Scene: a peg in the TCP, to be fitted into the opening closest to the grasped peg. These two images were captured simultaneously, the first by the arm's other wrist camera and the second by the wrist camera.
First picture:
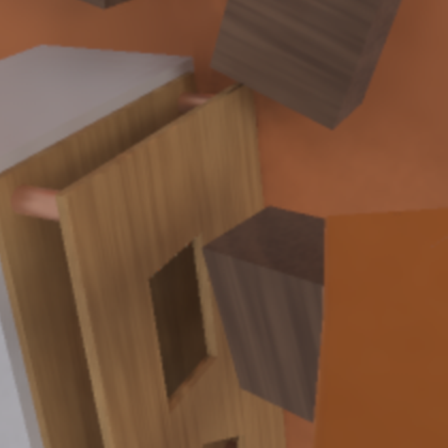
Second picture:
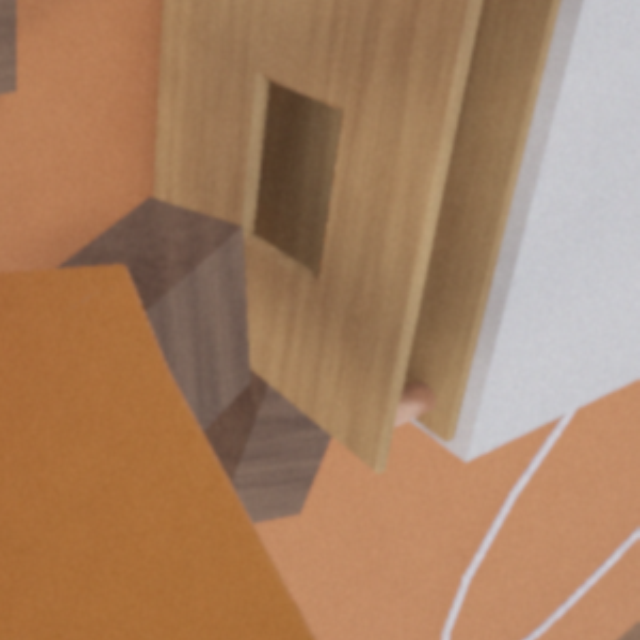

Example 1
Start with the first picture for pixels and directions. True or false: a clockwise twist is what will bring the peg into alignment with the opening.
True
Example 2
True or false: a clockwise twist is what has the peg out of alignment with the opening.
False
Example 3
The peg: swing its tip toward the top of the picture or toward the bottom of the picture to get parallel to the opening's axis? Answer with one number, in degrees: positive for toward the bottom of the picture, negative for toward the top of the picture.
6
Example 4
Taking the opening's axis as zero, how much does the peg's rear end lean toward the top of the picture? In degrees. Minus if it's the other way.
-6
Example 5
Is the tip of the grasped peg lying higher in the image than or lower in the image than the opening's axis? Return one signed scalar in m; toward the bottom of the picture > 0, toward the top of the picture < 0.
-0.007
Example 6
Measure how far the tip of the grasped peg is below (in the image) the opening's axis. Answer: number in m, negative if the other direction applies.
-0.007
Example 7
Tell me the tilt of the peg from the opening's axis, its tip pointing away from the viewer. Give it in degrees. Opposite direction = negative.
19
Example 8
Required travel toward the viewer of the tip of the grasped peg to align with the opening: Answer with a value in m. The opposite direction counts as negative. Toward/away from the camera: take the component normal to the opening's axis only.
-0.011
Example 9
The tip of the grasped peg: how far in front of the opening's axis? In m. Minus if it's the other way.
0.011
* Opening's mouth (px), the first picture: (186, 321)
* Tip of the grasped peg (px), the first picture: (254, 296)
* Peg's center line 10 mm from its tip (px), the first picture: (292, 309)
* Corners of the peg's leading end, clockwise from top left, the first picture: (201, 247), (268, 205), (301, 338), (240, 388)
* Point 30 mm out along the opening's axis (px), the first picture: (321, 352)
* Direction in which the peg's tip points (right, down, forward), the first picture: [-0.74, -0.07, 0.67]
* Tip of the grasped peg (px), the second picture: (200, 289)
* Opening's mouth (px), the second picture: (287, 179)
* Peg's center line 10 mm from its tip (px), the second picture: (162, 324)
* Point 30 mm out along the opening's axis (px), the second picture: (130, 225)
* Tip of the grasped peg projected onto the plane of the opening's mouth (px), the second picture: (295, 257)
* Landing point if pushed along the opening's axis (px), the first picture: (167, 277)
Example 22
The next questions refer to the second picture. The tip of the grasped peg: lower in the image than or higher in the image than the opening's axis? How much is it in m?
Lower, 0.012 m
